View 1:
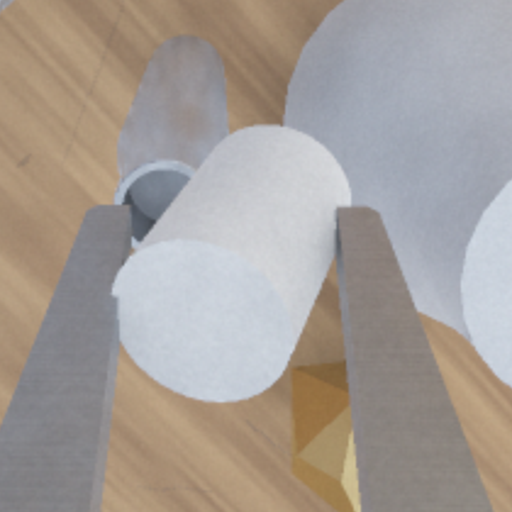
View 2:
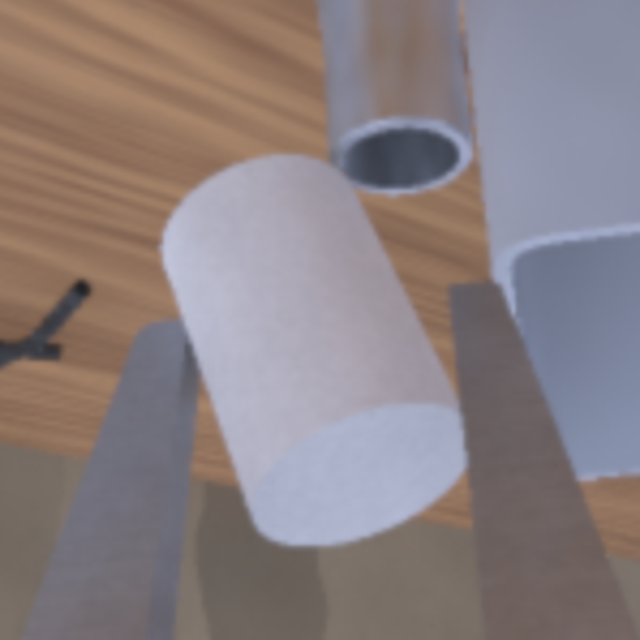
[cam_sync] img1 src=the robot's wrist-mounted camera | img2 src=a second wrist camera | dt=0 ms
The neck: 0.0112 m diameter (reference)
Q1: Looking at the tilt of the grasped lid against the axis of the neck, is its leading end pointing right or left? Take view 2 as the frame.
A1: left
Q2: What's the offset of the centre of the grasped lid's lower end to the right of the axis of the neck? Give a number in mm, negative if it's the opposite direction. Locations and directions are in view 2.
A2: -11.3
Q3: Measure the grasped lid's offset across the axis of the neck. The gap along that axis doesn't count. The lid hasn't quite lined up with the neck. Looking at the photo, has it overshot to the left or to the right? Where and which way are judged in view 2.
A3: It has overshot to the left.
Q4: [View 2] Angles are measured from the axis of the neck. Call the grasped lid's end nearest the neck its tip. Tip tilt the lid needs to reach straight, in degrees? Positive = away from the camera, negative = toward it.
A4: -14.1°
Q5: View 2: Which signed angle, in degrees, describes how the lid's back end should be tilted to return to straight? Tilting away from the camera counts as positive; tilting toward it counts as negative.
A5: +14.1°
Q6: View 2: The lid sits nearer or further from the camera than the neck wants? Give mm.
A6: Further, 4.1 mm.
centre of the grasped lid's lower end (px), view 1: (275, 195)
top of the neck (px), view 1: (164, 210)
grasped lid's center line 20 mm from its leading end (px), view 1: (215, 297)
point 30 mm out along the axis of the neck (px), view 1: (147, 320)
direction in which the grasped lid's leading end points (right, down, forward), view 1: [0.29, -0.44, 0.85]
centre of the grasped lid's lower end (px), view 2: (260, 229)
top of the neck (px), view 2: (401, 159)
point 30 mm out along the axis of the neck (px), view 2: (432, 544)
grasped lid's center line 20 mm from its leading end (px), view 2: (344, 429)
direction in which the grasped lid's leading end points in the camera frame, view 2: [-0.33, -0.72, 0.61]
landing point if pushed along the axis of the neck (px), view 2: (259, 193)
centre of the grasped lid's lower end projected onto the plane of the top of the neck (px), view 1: (274, 186)
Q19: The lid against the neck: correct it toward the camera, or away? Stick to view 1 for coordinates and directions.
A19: away
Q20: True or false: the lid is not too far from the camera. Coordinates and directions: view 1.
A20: True
